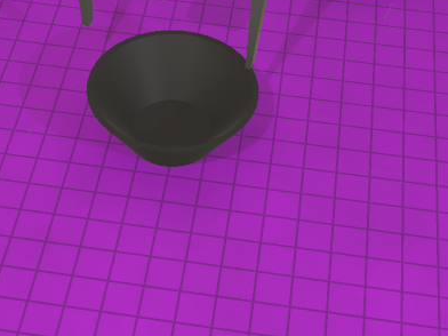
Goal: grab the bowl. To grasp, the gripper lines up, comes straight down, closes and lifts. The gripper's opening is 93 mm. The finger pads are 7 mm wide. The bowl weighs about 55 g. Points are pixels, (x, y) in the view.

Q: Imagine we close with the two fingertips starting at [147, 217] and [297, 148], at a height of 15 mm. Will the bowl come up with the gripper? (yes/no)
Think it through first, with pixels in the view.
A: Way in: clear.
Between the pads: nothing. They close 6 mm to the side of it.
Answer: no
